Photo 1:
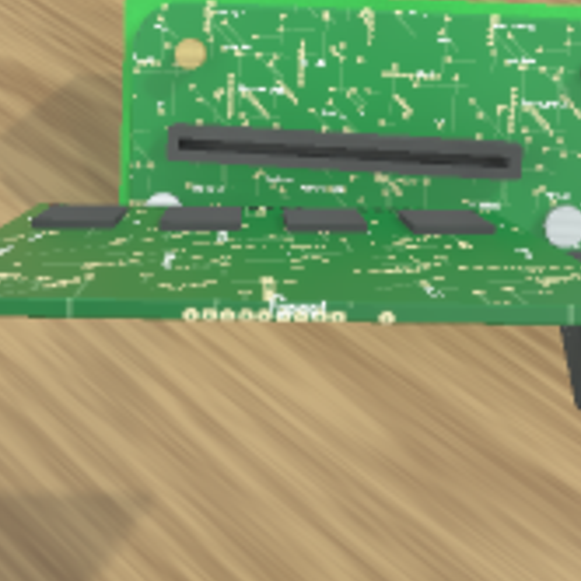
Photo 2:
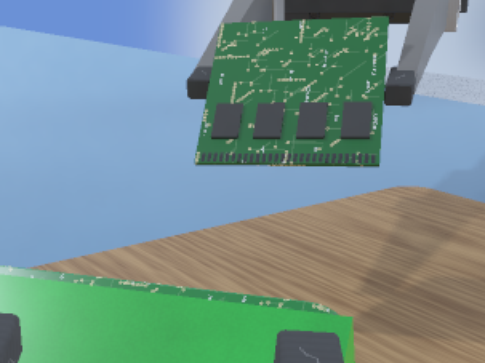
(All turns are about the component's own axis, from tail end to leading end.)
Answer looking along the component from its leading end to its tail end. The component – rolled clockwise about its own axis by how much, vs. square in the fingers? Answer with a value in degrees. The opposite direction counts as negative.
+2
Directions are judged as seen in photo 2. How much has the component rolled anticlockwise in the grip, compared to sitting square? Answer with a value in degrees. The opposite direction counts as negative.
-2
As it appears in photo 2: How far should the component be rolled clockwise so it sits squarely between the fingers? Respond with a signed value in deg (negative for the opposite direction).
-2
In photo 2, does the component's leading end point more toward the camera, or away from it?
toward
